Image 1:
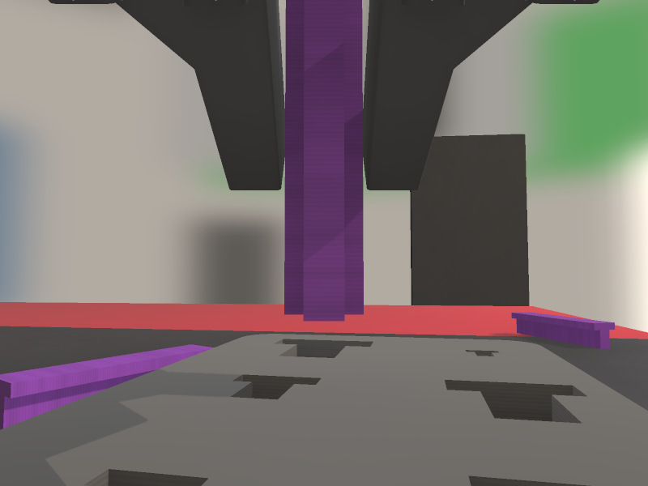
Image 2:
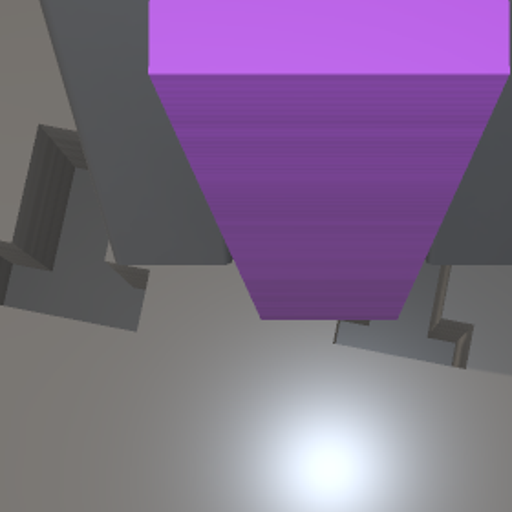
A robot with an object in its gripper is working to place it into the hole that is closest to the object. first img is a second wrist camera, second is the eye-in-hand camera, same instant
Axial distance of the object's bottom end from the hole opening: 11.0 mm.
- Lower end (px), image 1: (323, 316)
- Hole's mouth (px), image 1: (268, 386)
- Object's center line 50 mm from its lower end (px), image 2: (329, 35)
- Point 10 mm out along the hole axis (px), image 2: (420, 272)
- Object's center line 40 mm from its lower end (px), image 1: (323, 63)
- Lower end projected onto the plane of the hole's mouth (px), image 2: (329, 273)
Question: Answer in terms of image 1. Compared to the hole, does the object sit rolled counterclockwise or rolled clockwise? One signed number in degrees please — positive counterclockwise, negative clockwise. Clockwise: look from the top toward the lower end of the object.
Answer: 11.2
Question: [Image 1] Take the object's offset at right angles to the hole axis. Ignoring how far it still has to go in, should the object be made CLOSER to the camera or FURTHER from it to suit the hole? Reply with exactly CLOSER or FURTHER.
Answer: FURTHER
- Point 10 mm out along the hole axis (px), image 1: (269, 321)
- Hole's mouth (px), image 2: (412, 290)
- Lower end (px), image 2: (329, 252)
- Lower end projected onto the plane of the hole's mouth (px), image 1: (323, 389)
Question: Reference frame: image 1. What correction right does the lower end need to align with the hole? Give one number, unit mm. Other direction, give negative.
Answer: -8.5
